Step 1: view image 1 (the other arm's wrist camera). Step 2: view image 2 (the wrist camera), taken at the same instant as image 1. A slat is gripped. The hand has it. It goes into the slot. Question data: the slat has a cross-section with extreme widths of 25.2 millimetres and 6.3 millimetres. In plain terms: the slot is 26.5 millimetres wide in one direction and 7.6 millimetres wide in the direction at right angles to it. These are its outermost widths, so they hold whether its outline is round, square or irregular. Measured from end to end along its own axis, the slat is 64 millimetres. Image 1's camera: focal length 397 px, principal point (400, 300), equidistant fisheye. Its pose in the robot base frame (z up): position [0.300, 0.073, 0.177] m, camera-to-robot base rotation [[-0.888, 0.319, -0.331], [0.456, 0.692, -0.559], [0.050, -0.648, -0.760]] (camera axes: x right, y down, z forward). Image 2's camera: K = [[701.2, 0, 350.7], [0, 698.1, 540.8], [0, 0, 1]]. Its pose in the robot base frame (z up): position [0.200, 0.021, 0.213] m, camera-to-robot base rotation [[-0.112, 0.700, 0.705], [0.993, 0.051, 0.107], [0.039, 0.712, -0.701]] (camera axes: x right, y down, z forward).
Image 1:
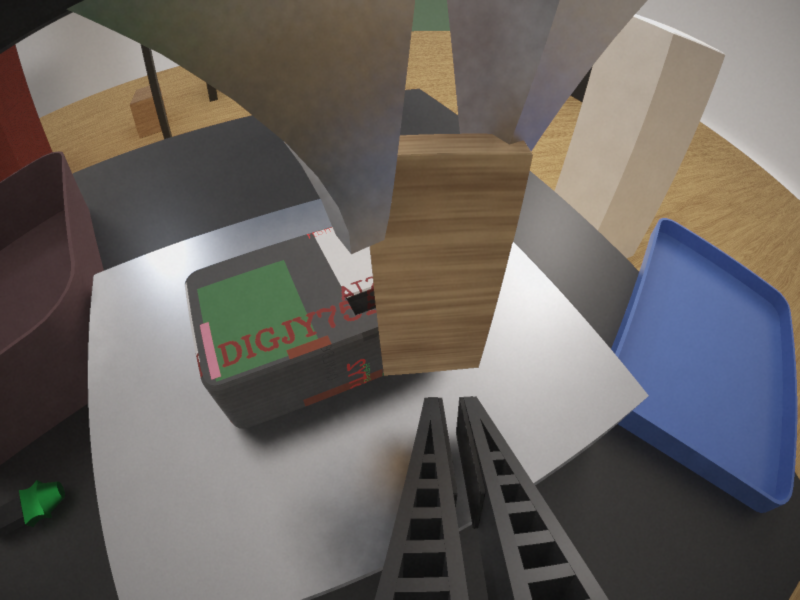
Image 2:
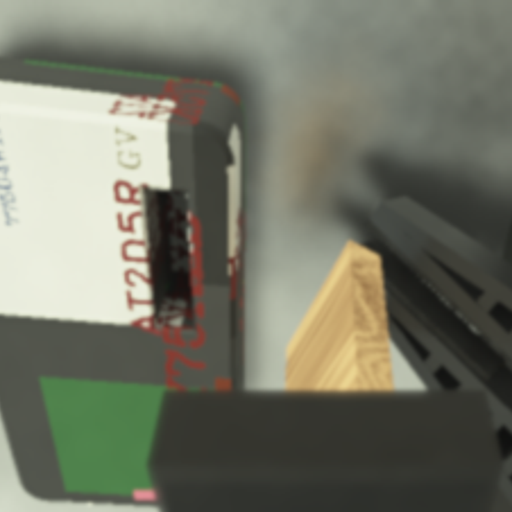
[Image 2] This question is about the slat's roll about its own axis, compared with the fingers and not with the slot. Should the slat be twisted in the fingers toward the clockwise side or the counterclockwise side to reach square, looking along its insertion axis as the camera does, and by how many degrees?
the counterclockwise side, 28 degrees
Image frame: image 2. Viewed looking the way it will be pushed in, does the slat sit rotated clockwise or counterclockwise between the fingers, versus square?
clockwise
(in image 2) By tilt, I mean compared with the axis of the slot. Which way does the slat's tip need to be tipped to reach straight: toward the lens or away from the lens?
Away from the lens, by 5°.
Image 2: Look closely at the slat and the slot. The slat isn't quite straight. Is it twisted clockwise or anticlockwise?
clockwise
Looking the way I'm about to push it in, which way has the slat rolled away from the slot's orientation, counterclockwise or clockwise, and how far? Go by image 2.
Clockwise, 23°.
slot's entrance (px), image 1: (389, 291)
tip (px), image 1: (430, 362)
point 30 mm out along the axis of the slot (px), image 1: (392, 216)
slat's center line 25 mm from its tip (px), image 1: (435, 304)
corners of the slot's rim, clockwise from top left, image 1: (345, 296), (419, 271), (430, 287), (355, 314)
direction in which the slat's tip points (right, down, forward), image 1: [0.02, 0.62, 0.78]
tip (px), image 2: (330, 303)
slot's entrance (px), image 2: (169, 265)
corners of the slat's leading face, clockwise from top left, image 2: (349, 239), (379, 255), (314, 359), (287, 346)
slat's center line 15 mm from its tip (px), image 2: (331, 349)
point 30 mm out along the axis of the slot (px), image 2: (142, 348)
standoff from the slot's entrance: 4.2 mm
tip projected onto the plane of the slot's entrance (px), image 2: (330, 293)
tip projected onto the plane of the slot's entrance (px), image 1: (428, 369)
